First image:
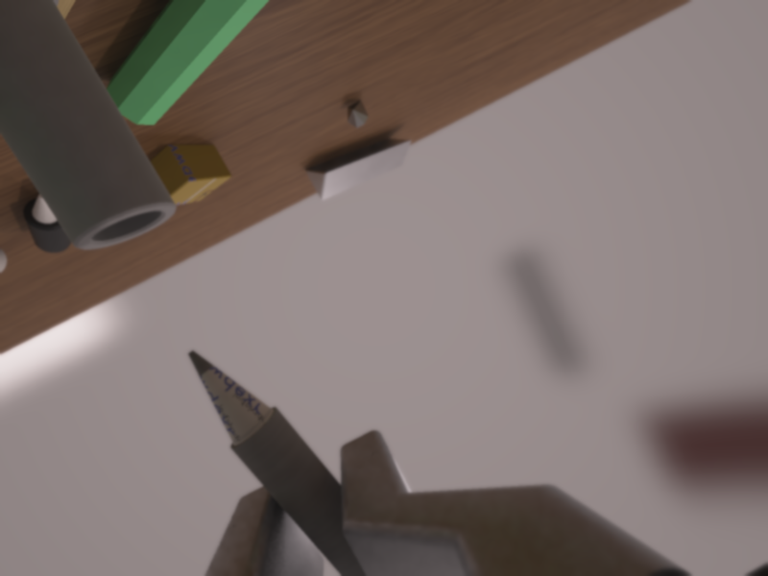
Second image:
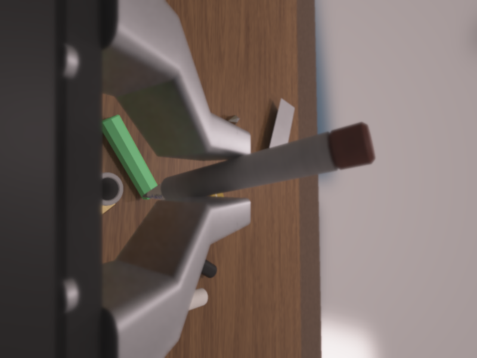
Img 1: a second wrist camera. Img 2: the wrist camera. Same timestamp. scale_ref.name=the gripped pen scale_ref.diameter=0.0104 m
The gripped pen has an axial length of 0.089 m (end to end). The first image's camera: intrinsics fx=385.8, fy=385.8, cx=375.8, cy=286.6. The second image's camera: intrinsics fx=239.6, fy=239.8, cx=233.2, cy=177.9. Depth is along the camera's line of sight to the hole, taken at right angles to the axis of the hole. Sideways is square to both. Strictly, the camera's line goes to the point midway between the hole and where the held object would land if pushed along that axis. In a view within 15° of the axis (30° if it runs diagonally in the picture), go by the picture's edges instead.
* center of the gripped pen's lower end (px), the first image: (190, 351)
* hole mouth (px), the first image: (129, 227)
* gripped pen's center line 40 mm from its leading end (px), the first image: (324, 510)
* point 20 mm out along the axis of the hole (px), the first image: (193, 330)
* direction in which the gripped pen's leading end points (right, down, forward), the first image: [-0.59, -0.79, -0.13]
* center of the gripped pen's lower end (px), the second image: (143, 196)
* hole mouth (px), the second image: (108, 188)
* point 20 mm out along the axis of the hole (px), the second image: (133, 188)
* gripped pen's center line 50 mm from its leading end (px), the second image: (236, 174)
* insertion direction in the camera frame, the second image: [-0.84, 0.04, 0.54]
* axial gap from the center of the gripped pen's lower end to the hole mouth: 23.1 mm
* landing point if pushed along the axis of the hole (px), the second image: (113, 196)
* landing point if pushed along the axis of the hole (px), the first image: (118, 238)
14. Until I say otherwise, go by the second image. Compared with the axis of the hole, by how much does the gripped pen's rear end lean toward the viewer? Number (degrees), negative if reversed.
1
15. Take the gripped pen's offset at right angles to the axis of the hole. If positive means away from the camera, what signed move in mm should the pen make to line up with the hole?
-2.8 mm
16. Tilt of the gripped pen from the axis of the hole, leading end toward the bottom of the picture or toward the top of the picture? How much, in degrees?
down, 8 deg
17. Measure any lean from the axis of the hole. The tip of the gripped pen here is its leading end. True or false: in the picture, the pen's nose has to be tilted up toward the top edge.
True
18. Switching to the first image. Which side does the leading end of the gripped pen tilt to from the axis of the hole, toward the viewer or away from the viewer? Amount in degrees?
away, 4 deg
